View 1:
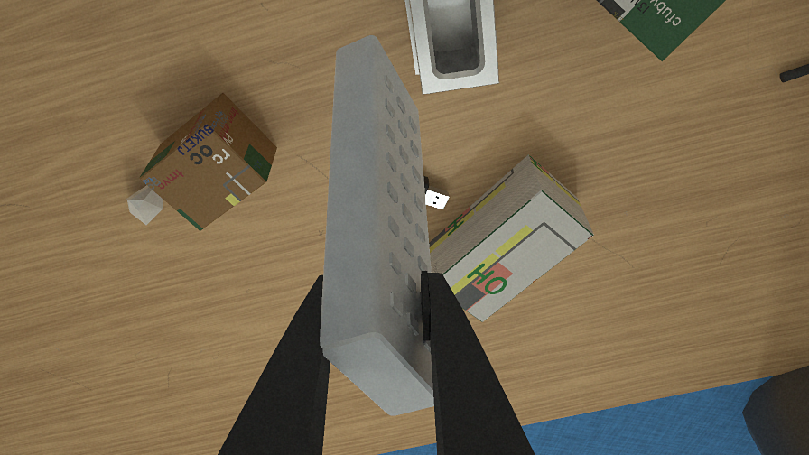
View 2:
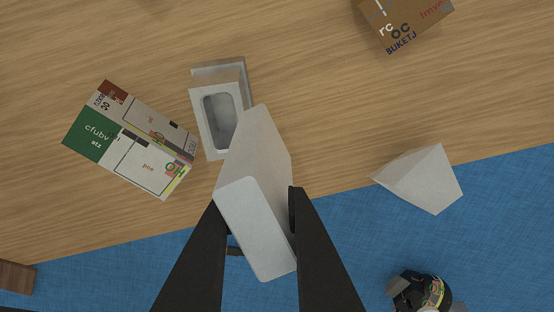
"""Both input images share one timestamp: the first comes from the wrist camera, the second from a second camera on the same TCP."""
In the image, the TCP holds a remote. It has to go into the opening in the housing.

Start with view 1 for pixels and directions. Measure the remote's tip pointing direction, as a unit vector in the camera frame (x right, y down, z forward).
[-0.04, -0.75, 0.67]
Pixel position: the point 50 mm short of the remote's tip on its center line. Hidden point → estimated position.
[380, 184]
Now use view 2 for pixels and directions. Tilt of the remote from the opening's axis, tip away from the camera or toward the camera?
away
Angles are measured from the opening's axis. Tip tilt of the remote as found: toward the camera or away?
As found, the tip is tilted 14° away from the camera.
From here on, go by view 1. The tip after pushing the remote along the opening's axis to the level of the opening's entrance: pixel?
[380, 49]
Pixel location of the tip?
[378, 82]
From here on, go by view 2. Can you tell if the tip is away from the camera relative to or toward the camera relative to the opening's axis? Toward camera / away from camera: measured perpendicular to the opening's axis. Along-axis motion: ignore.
toward
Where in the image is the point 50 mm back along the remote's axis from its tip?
[263, 166]
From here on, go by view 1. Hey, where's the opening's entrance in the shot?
[454, 24]
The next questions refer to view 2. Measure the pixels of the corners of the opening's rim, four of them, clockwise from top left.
[201, 97], [229, 93], [241, 148], [215, 151]
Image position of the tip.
[266, 136]
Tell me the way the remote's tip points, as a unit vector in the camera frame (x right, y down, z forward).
[0.00, -0.31, 0.95]
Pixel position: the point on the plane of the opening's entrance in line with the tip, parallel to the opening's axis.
[266, 109]
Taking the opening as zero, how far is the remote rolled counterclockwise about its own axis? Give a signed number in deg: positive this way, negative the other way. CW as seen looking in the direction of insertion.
17
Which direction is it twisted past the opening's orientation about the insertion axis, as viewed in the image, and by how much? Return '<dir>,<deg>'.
counterclockwise,17
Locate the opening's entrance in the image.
[221, 123]
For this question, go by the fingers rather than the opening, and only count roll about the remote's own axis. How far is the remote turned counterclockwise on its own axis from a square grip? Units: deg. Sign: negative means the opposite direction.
25
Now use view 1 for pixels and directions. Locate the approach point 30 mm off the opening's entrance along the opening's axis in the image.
[461, 51]
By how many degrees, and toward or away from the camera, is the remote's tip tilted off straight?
14 degrees, toward the camera.
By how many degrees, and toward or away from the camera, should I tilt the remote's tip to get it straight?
14 degrees, away from the camera.
